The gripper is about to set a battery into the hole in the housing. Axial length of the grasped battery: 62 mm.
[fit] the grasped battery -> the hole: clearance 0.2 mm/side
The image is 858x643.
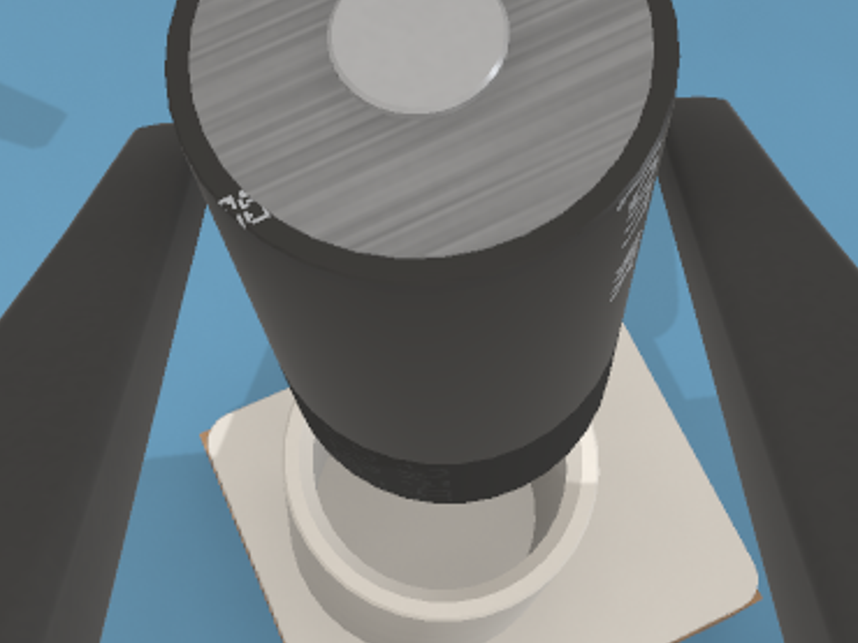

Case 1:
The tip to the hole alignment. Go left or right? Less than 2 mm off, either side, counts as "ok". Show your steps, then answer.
Tip at (447, 341), hole at (440, 455)
Gap along the axis ≈ 45.7 mm
Pushed straight in, it lands at (421, 451)
Its miss has a component of 18.9 px left
Scale that way ≈ 7.66 px/mm
Offset = 18.9 / 7.66 = 2.5 mm
So: right

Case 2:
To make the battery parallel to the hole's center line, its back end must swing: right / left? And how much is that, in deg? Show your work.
Tip at (447, 341)
50 mm back along its center line: (426, 118)
If it were straight, that would be at (500, 120)
The difference has a component of 74.0 px left
At about 14.13 px/mm, that's 74.0 / 14.13 = 5.2 mm
Its back end leans asin(5.2 / 50) = 6° that way, so its tip points right
So: right, 6°

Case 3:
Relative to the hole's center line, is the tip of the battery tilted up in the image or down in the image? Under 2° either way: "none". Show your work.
Tip at (447, 341)
50 mm back along its center line: (426, 118)
If it were straight, that would be at (500, 120)
The difference has a component of 2.4 px up in the image
At about 12.66 px/mm, that's 2.4 / 12.66 = 0.2 mm
Its back end leans asin(0.2 / 50) = 0° that way
So: none

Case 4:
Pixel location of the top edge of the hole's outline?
(438, 332)

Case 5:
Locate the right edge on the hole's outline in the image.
(568, 456)

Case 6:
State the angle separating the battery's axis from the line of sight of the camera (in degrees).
18°

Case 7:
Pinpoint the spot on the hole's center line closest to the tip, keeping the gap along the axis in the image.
(472, 346)
